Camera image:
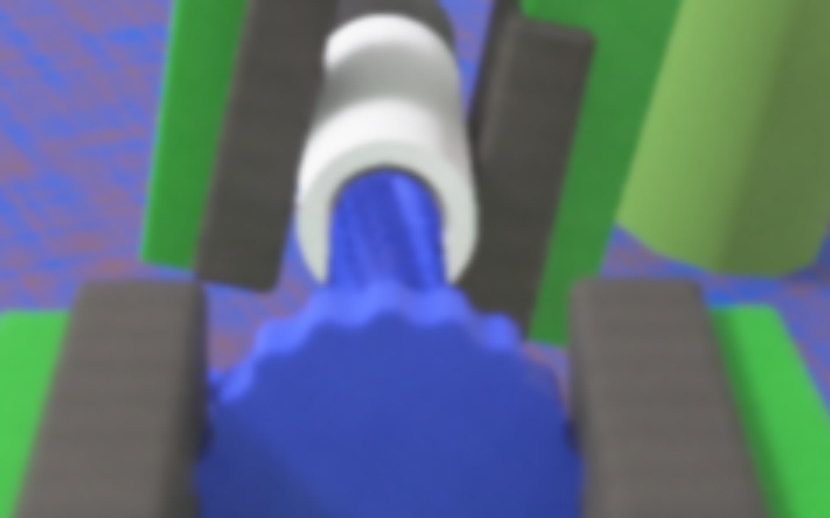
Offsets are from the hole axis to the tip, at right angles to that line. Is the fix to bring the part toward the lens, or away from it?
Away from the lens, 3 mm.
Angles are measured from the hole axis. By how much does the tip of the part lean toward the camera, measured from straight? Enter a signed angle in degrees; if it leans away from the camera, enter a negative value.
-5°
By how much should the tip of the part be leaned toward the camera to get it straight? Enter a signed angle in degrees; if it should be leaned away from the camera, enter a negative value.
5°
